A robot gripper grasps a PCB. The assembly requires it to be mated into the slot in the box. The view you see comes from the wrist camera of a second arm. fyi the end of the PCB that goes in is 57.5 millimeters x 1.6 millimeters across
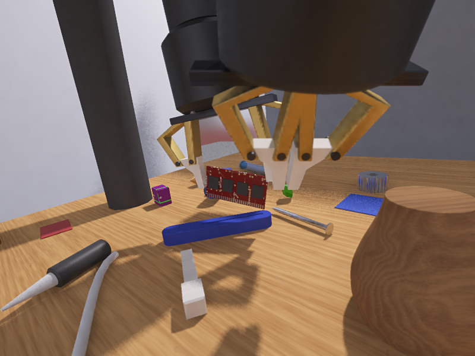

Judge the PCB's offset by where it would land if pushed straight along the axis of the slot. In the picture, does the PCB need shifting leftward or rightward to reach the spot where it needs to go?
It needs shifting leftward.
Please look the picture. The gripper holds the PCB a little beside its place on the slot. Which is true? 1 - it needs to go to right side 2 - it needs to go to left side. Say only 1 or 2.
2
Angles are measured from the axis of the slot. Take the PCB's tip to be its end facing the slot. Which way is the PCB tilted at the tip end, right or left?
Left
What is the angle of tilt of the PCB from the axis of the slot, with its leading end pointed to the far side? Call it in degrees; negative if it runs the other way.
7
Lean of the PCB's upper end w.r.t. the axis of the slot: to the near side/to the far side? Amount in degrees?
near side, 7 deg
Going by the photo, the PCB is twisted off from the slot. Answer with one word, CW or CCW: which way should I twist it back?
CCW
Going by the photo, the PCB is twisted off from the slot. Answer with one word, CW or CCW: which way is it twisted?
CW
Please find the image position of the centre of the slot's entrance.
[232, 218]
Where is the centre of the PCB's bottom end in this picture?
[234, 202]
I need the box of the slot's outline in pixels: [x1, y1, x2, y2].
[202, 212, 262, 224]
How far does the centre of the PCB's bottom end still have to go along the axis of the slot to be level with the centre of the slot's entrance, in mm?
15.1 mm
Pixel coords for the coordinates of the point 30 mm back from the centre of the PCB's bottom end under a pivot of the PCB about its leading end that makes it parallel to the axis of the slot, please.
[230, 170]
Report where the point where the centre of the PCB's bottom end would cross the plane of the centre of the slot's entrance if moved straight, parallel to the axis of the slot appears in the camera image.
[236, 217]
